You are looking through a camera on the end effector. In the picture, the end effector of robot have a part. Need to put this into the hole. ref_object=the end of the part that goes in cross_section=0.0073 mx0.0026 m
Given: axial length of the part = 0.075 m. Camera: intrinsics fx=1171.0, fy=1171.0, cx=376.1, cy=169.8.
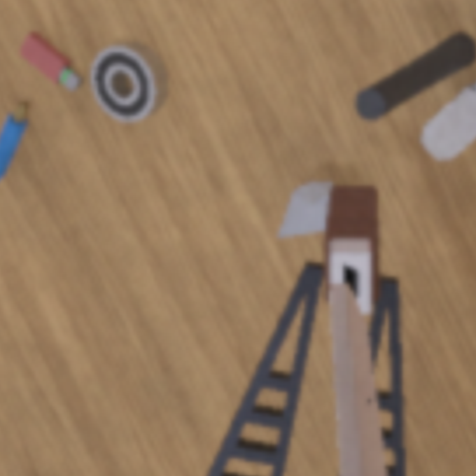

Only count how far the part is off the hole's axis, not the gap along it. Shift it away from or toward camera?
Away
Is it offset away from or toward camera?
Toward
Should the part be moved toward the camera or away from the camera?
away from the camera
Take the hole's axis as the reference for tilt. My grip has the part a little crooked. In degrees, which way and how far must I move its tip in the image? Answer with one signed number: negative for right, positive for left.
-4°
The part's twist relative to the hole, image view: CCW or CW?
CCW
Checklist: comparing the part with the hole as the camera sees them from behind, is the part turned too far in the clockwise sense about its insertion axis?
No
